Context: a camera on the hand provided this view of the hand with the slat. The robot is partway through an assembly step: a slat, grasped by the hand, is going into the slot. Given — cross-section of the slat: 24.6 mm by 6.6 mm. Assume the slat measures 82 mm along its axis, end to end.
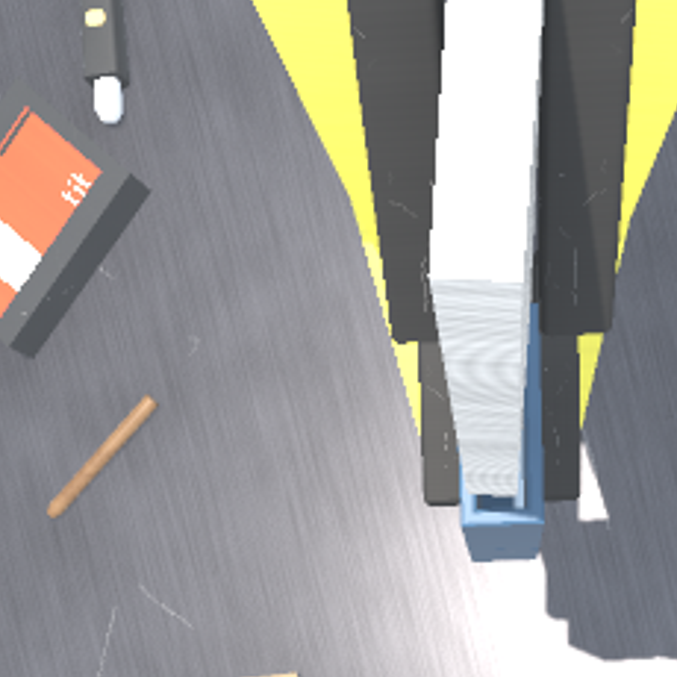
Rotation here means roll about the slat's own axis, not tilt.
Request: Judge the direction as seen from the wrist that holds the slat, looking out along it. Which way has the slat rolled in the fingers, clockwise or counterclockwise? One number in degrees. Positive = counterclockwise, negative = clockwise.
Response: -6
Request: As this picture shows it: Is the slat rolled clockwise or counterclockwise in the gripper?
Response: clockwise
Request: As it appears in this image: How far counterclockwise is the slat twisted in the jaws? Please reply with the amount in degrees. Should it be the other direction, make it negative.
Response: -6
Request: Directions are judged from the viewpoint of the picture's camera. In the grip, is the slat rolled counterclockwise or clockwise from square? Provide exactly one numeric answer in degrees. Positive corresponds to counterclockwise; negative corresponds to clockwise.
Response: -6
